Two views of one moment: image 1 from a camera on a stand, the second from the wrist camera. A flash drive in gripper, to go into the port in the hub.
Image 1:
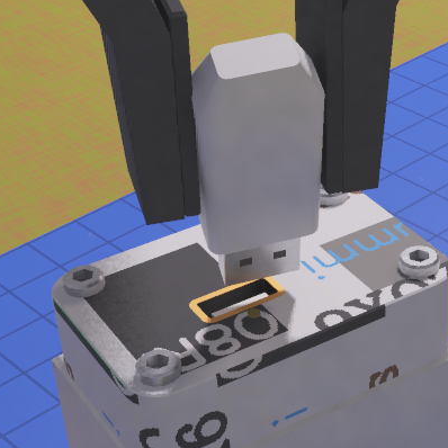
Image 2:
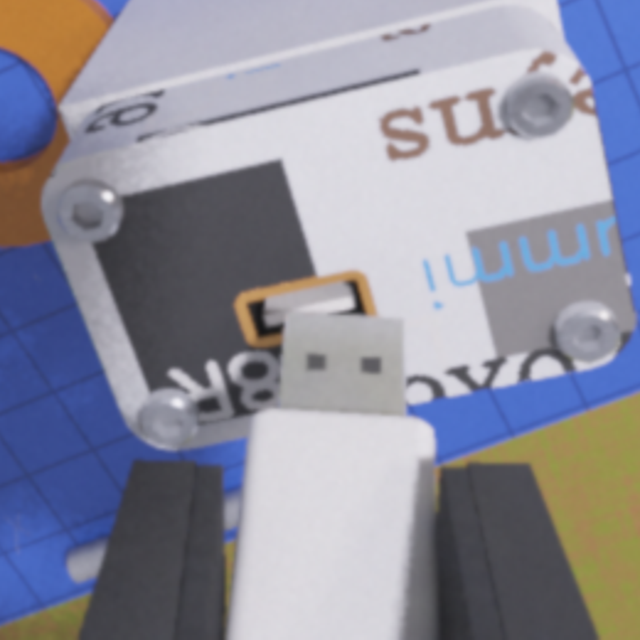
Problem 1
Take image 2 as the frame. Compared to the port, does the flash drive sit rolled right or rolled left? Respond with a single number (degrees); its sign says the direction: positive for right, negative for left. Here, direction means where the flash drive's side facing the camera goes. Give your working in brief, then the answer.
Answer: Across its tip, its midline runs from (286, 322) to (404, 329)
Matched to the port, that would run from (289, 332) to (402, 320)
So it's rolled about 16° right
=> 16

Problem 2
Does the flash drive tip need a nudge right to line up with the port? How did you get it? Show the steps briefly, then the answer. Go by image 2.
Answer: Tip at (345, 326), port at (306, 308)
Gap along the axis ≈ 4.3 mm
Pushed straight in, it lands at (344, 302)
Its miss has a component of 38.2 px right
Scale that way ≈ 9.39 px/mm
Offset = 38.2 / 9.39 = 4.1 mm
=> no

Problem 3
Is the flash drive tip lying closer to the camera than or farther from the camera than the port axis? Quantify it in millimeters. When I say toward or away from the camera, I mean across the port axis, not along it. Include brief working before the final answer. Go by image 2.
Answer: Image 2: tip at (345, 326), port at (306, 308)
Image 1: tip at (259, 267), port at (237, 298)
Let g be the gap along the axis, d the offset away from image 2's camera, and s the offset to the right in image 2
s ≈ 4.1 mm
In image 2 it looks 1.5 mm out along the axis: 0.56 g + 0.83 d - 0.03 s = 1.5
In image 1 it looks 4.4 mm out along the axis: 0.81 g - 0.57 d + 0.11 s = 4.4
Solving: g = 4.2 mm, d = -0.9 mm
=> 0.9 mm closer

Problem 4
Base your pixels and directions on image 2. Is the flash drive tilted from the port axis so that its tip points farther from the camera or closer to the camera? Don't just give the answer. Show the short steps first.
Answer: If it were straight, the flash drive would be seen about 35° from end-on
It's seen about 56° from end-on
Its back end leans 56 - 35 = 21° farther from the camera, so its tip points closer to the camera
=> closer

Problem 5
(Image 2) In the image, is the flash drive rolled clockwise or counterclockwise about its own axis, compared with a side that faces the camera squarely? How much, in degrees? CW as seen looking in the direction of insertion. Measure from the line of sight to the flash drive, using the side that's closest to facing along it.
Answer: 0°

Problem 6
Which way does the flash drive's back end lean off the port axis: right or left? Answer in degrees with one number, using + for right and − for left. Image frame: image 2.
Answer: -2
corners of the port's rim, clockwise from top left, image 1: (195, 304), (263, 277), (279, 291), (210, 319)
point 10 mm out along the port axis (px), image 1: (232, 244)
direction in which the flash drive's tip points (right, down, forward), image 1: [-0.04, 0.56, 0.83]
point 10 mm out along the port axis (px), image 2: (303, 368)
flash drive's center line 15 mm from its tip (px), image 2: (339, 468)
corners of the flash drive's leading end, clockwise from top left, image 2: (286, 310), (405, 316), (402, 341), (287, 335)
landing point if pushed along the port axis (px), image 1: (261, 289)
